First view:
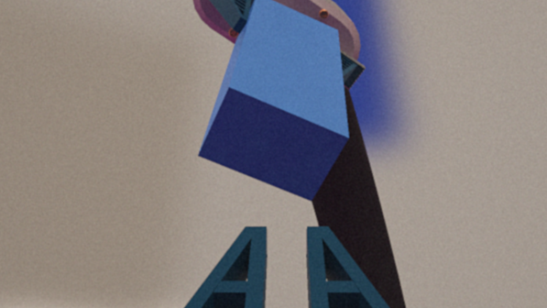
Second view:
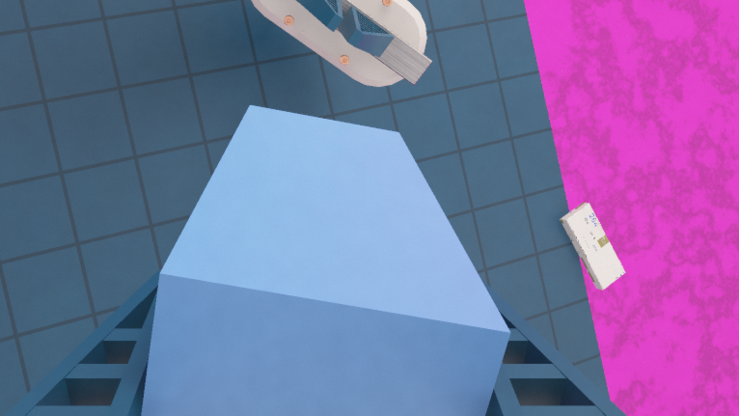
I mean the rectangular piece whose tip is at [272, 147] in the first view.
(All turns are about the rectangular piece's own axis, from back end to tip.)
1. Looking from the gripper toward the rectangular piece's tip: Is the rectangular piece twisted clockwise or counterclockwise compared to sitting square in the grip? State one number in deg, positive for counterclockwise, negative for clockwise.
-10.6
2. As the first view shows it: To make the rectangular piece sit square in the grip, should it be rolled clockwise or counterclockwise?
Clockwise
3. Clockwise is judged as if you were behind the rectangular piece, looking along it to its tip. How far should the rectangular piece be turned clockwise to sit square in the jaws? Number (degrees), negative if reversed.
-10.6
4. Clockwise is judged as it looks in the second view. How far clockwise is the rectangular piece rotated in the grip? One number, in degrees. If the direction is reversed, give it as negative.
10.6
